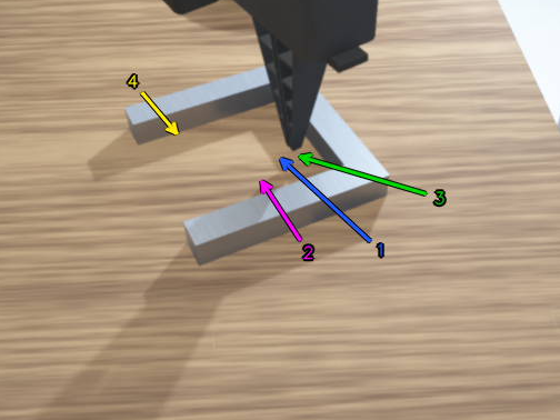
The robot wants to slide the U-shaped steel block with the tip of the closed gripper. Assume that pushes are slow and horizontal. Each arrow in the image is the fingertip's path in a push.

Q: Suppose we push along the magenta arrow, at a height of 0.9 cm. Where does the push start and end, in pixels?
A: From (299, 239) to (262, 182)

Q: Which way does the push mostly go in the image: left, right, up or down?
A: up

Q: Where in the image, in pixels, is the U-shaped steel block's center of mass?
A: (270, 143)

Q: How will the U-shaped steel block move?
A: It slides, and turns clockwise by about 5° (seen from above).
